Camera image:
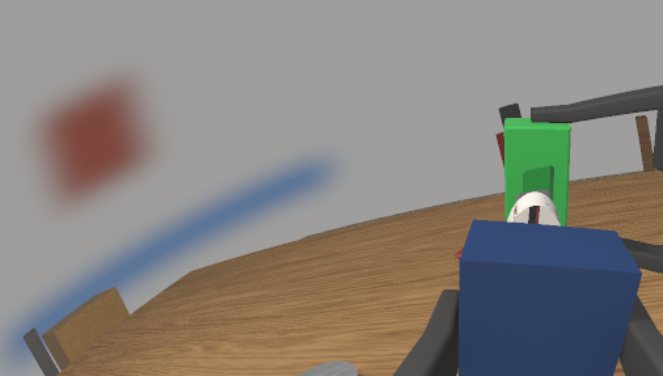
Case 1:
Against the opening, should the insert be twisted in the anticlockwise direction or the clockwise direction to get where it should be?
anticlockwise

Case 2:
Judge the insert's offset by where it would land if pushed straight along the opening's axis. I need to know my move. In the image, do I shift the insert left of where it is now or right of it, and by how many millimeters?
Right of it, 4 mm

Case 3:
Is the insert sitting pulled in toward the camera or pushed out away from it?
Pushed out away from the camera, 4 mm.

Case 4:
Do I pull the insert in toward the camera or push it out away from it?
Pull it in toward the camera, 4 mm.

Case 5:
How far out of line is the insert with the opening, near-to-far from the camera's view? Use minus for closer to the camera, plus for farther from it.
+4 mm
